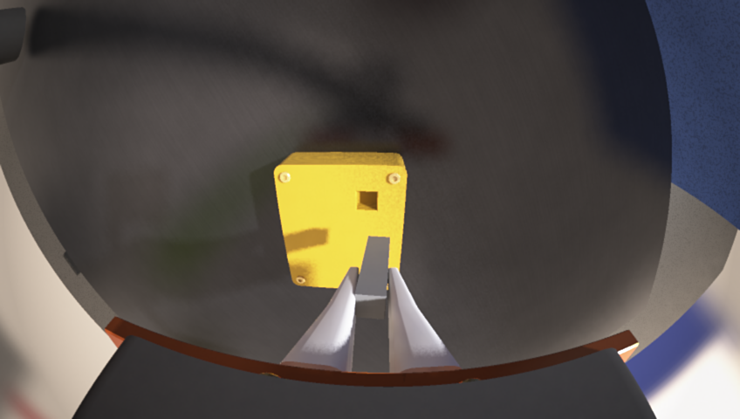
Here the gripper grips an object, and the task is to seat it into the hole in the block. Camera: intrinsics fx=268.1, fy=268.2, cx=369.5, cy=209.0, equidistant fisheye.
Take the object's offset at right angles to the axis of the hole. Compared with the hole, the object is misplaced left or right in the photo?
Right

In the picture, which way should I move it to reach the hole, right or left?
left

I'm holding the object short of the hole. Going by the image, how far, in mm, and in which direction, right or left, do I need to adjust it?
6 mm, left

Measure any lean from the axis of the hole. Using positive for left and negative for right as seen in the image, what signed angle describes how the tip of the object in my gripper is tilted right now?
-4.1°

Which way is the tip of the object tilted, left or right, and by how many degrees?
Right, 4.1 degrees

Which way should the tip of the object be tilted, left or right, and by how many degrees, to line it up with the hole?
Left, 4.1 degrees

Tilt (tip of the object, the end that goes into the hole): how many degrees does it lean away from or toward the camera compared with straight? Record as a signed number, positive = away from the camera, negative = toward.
6.9°

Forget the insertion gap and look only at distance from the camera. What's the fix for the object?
Move it toward the camera.

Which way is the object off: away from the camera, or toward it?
away

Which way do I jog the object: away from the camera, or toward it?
toward
